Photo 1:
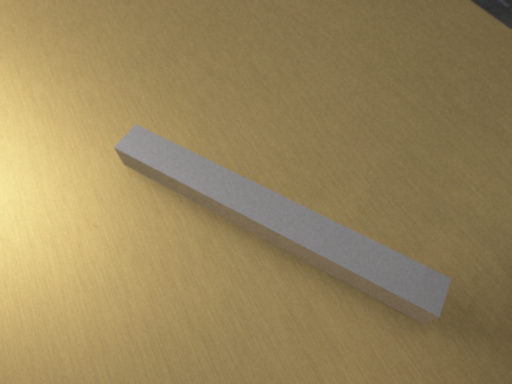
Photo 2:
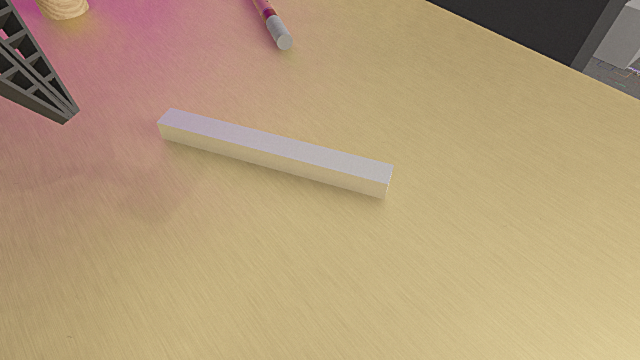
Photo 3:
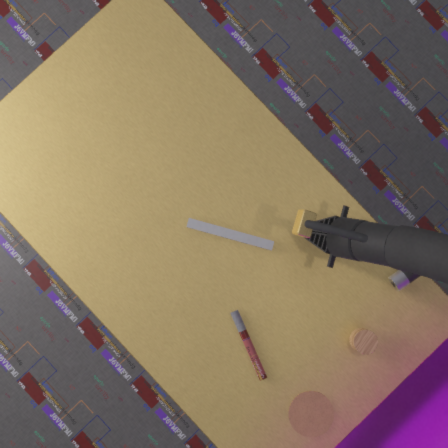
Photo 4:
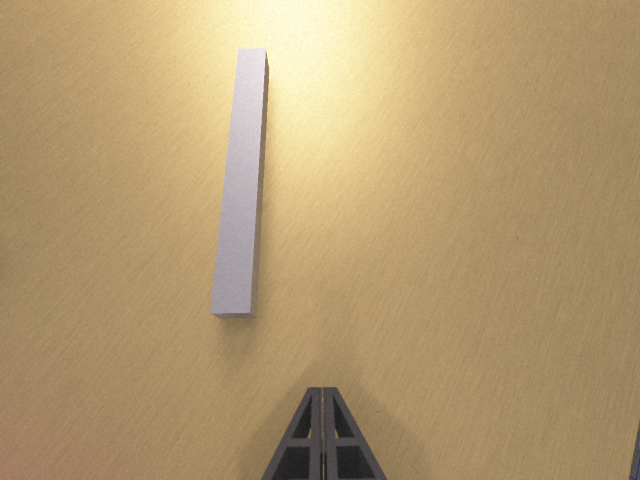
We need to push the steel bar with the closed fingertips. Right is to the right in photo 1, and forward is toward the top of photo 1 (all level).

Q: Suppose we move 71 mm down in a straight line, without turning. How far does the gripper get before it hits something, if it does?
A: About 33 mm
